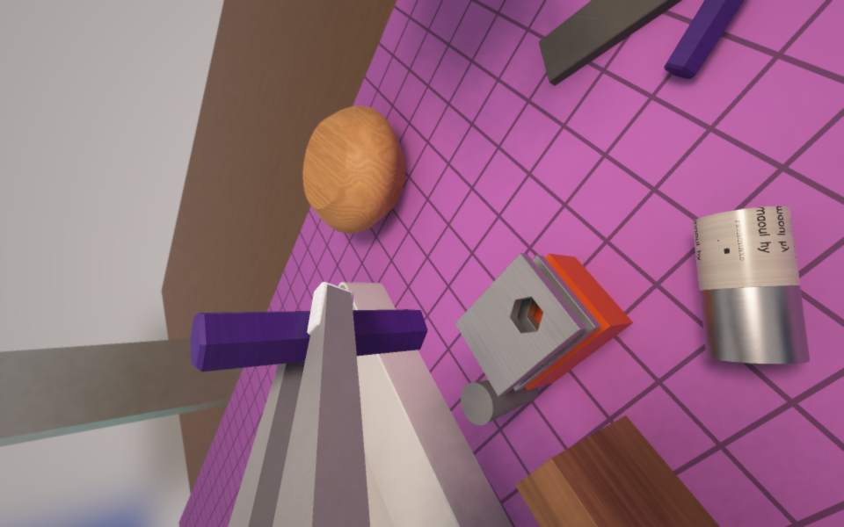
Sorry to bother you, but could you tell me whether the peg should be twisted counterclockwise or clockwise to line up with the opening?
Counterclockwise
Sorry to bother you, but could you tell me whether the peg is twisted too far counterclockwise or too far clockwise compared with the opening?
Clockwise
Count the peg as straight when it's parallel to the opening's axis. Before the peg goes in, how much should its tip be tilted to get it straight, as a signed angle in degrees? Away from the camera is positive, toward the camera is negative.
+3°
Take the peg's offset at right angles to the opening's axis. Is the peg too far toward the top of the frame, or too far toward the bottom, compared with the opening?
Too far toward the bottom
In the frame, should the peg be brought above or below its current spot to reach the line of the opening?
Above
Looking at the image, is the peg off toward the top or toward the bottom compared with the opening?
It's off toward the bottom of the image.
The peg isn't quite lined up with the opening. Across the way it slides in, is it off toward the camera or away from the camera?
away
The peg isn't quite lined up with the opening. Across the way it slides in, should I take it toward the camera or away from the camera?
toward
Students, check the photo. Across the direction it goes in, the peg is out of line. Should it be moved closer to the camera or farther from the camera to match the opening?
Closer
